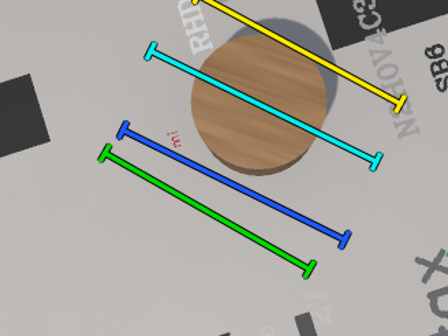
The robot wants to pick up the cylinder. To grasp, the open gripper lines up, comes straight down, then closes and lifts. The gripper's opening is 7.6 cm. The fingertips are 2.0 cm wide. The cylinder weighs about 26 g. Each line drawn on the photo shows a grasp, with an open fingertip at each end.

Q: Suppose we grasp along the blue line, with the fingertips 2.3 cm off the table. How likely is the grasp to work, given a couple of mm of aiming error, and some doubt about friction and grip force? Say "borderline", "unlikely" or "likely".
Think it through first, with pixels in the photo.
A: Open fingertips: [122, 130] and [344, 239]
Way in: clear.
The fingers overlap it by 1.1 cm from their tips.
They meet a corner or a slope.
That's too steep for friction to hold.
Answer: unlikely
